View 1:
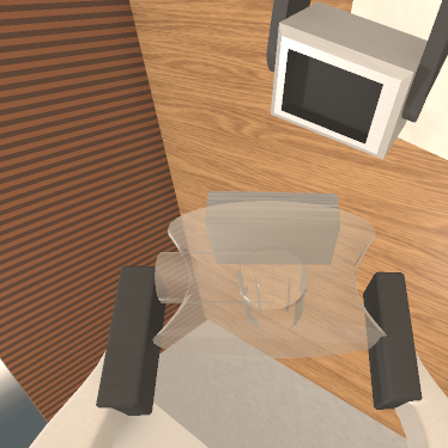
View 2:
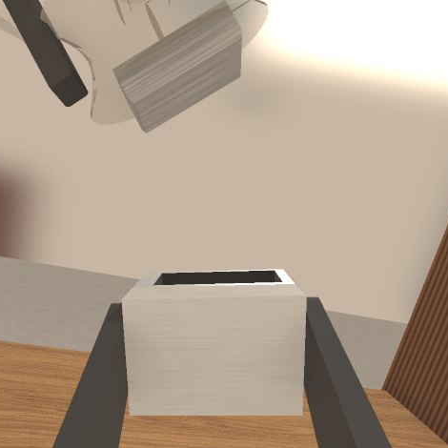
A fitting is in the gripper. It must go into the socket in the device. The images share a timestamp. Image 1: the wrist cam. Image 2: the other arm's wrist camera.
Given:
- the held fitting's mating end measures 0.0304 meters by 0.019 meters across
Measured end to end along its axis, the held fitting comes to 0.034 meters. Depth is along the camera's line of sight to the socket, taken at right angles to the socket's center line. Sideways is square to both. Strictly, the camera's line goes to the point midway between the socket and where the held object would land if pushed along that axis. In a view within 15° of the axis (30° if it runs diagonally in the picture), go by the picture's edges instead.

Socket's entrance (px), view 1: [328, 98]
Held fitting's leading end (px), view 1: [274, 214]
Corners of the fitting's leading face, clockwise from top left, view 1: [211, 190], [334, 193], [326, 233], [221, 232]
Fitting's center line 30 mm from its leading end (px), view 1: [273, 324]
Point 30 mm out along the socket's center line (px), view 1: [285, 139]
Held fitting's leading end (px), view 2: [190, 89]
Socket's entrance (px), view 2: [217, 277]
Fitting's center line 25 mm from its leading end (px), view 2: [144, 5]
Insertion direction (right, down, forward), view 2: [0.04, 0.96, 0.28]
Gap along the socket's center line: 46.2 mm
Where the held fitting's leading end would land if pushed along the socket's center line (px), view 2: [195, 271]
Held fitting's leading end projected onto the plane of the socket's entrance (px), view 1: [338, 138]
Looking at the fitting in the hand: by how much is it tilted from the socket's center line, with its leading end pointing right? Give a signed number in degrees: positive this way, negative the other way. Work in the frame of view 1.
-32
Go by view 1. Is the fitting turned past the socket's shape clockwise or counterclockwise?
counterclockwise
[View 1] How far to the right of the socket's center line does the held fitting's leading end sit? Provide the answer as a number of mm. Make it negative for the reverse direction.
10.7
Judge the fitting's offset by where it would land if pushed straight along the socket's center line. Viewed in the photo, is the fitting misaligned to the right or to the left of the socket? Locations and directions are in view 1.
Right
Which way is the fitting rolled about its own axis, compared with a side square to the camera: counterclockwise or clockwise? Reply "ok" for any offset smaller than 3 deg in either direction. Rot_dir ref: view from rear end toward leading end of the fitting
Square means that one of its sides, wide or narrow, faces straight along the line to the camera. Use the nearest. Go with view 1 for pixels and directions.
ok
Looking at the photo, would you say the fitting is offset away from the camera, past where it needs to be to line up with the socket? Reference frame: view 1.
Yes
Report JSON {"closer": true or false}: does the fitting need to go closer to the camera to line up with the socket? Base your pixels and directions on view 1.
{"closer": true}
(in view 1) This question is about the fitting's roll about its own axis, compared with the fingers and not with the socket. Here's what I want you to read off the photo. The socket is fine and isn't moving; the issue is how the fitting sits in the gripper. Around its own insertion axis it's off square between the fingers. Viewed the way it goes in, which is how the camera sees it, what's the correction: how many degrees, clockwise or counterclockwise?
3 degrees clockwise
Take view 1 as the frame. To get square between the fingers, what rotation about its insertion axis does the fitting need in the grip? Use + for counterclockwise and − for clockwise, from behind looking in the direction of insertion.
-3°
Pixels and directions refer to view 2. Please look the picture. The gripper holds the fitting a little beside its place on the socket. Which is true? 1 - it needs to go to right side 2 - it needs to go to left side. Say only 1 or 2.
1
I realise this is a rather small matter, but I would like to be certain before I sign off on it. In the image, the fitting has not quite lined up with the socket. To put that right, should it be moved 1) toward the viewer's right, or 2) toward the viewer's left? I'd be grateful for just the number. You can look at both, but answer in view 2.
1
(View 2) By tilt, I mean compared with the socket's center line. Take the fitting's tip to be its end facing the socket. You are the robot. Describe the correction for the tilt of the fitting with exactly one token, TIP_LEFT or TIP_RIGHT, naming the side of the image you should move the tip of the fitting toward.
TIP_LEFT
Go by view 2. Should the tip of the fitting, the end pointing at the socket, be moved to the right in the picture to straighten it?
No
